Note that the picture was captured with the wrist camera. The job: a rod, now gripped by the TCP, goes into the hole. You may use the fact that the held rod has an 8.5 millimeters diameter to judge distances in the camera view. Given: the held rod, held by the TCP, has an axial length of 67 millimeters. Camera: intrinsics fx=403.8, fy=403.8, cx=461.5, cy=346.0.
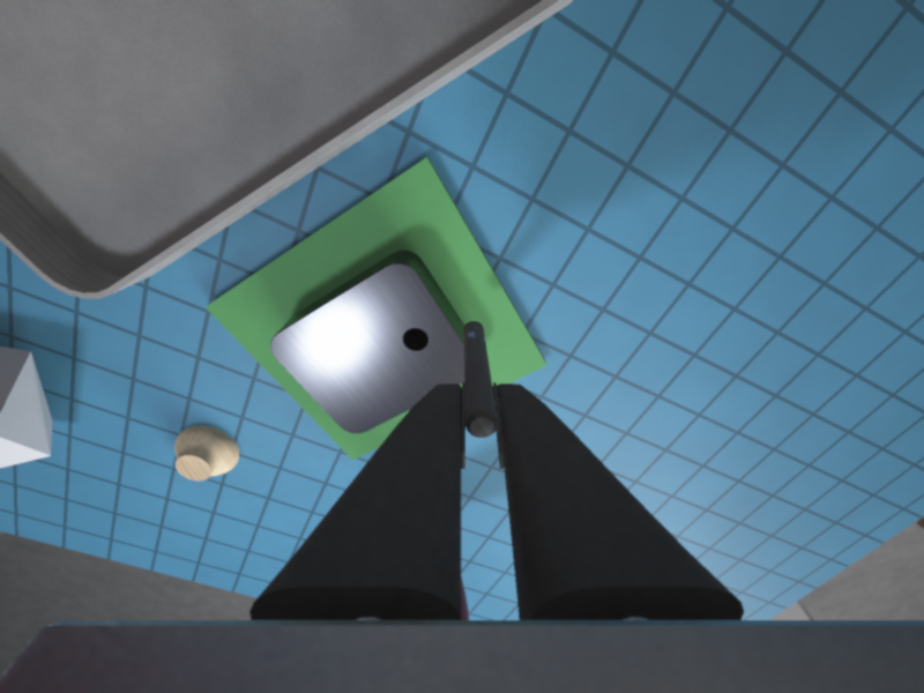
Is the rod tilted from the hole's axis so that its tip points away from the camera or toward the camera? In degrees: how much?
3.0° away
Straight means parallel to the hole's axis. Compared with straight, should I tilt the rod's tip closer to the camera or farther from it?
Closer to the camera.
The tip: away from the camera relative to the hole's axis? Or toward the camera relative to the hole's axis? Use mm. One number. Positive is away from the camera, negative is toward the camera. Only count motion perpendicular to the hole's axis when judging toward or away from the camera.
-9.1
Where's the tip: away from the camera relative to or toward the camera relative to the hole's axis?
toward
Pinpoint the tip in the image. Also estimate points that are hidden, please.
[473, 329]
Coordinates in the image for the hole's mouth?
[415, 339]
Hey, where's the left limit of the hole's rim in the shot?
[402, 338]
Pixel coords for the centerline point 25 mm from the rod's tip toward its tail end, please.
[475, 356]
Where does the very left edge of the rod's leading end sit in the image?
[466, 328]
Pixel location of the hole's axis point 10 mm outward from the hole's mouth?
[413, 350]
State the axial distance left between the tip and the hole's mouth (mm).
4.2
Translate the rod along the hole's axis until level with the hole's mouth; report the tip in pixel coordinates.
[473, 325]
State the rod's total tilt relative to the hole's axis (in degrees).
3.0
